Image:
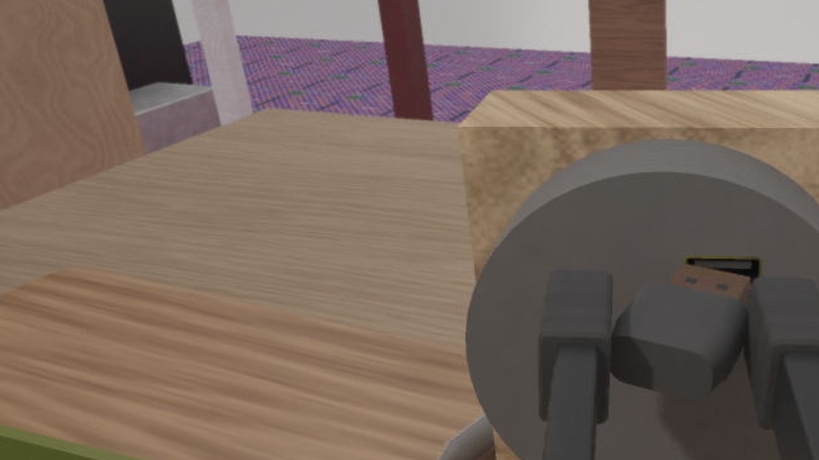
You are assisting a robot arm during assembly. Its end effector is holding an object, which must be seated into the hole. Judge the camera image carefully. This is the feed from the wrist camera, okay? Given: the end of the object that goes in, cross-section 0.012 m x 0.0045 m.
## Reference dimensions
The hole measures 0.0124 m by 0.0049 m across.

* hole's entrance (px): [722, 271]
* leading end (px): [715, 281]
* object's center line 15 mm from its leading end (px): [688, 322]
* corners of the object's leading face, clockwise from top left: [682, 262], [750, 276], [748, 300], [680, 285]
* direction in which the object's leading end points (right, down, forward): [0.36, -0.41, 0.84]
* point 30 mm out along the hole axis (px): [722, 366]
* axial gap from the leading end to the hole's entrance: 1.7 mm
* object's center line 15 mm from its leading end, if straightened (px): [714, 325]
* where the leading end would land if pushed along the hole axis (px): [715, 276]

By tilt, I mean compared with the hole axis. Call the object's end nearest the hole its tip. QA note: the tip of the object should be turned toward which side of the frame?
Left

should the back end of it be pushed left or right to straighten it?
right

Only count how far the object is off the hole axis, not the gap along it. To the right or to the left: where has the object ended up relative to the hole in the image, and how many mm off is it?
To the left, 1.3 mm

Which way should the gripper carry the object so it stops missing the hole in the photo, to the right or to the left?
It should carry it to the right.

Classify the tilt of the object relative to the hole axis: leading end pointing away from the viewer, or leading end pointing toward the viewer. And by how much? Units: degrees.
1° away

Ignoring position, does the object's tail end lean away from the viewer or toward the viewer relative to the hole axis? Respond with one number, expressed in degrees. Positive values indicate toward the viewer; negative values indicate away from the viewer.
+1

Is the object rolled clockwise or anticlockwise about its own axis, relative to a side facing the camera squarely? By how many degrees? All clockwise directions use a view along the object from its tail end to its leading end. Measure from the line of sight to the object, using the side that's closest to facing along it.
24° anticlockwise

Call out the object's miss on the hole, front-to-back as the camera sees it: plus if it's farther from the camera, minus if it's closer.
+1.0 mm

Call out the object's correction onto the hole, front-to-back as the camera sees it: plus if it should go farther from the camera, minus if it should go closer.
-1.0 mm

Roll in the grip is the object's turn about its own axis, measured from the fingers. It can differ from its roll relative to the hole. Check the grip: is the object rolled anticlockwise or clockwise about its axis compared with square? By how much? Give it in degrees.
0°

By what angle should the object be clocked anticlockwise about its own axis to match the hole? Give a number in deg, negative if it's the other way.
+4

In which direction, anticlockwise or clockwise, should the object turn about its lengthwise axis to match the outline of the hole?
anticlockwise
